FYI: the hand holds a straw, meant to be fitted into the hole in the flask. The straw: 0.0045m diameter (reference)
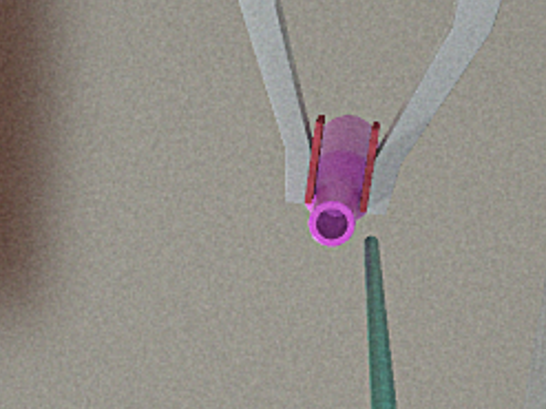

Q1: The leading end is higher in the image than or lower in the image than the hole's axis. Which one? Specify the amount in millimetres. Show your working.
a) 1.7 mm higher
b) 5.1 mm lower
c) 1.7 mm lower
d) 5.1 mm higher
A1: Leading end at (371, 243), hole at (331, 224)
Gap along the axis ≈ 0.8 mm
Pushed straight in, it lands at (371, 242)
Its miss has a component of 17.2 px down in the image
Scale that way ≈ 3.35 px/mm
Offset = 17.2 / 3.35 = 5.1 mm
Answer: b

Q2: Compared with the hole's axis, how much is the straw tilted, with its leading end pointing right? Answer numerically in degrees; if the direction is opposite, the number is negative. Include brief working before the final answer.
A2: Leading end at (371, 243)
50 mm back along its center line: (374, 291)
If it were straight, that would be at (368, 295)
The difference has a component of 5.6 px right
At about 4.16 px/mm, that's 5.6 / 4.16 = 1.3 mm
Its tail end leans asin(1.3 / 50) = 1° that way, so its leading end points left
Answer: -1

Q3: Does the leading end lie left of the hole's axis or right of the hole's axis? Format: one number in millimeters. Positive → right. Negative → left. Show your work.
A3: Leading end at (371, 243), hole at (331, 224)
Gap along the axis ≈ 0.8 mm
Pushed straight in, it lands at (371, 242)
Its miss has a component of 40.0 px right
Scale that way ≈ 3.46 px/mm
Offset = 40.0 / 3.46 = 11.6 mm
Answer: 11.6

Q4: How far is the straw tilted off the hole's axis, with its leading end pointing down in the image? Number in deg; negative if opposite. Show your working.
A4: Leading end at (371, 243)
50 mm back along its center line: (374, 291)
If it were straight, that would be at (368, 295)
The difference has a component of 4.6 px up in the image
At about 3.93 px/mm, that's 4.6 / 3.93 = 1.2 mm
Its tail end leans asin(1.2 / 50) = 1° that way, so its leading end points down in the image
Answer: 1
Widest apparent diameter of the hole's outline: 32 px
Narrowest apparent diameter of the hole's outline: 31 px
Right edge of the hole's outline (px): (347, 224)
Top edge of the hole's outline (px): (332, 208)
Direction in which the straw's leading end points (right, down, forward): [0.12, -0.31, 0.94]
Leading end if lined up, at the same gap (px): (331, 224)
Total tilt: 2 deg
